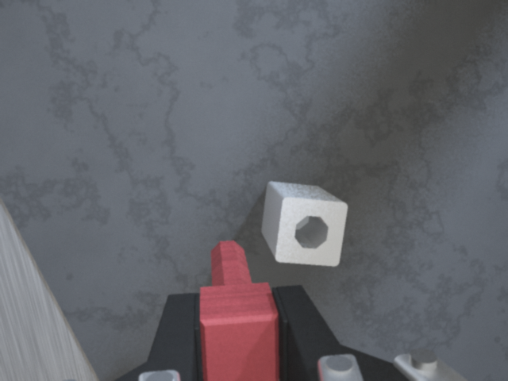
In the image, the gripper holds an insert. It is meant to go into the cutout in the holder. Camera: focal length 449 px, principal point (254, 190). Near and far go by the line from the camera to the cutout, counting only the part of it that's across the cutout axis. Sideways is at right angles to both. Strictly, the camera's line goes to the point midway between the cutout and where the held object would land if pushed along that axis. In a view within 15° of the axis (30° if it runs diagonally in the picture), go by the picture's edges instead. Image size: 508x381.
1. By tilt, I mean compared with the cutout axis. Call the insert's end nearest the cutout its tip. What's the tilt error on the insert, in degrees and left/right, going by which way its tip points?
2° right
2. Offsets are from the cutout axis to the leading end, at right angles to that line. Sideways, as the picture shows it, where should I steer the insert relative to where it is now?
Further right
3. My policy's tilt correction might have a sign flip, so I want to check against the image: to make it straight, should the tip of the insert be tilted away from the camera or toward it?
The tip should be tilted away from the camera.
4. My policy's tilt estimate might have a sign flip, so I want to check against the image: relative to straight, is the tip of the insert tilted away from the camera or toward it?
The tip is tilted toward the camera.
